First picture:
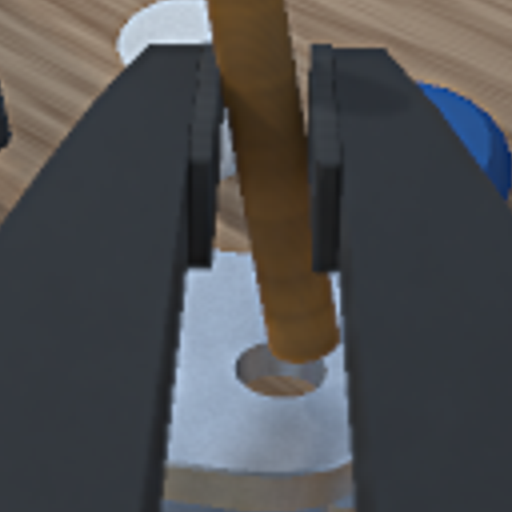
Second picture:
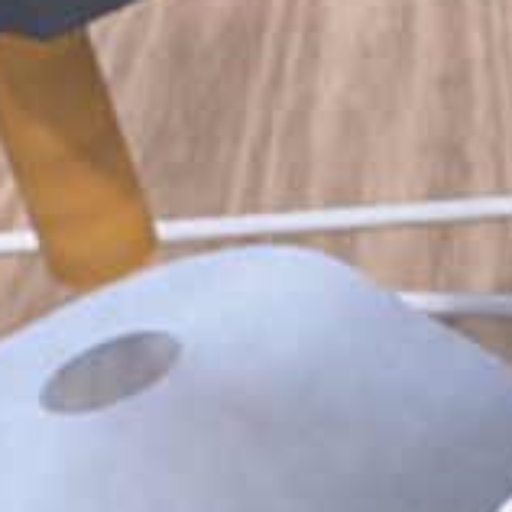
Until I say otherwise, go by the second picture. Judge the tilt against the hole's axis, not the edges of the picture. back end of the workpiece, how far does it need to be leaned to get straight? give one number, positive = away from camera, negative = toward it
+9°
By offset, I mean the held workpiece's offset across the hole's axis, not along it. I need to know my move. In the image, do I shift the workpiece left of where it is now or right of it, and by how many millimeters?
Left of it, 3.1 mm
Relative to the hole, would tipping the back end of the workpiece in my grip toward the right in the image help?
No
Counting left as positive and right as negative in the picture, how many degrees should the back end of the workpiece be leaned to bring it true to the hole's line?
3°
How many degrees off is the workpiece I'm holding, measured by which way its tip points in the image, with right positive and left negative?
-3°
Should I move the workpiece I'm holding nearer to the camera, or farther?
I should move it nearer.
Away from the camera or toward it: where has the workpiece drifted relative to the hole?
Away from it
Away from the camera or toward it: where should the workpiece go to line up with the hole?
Toward it
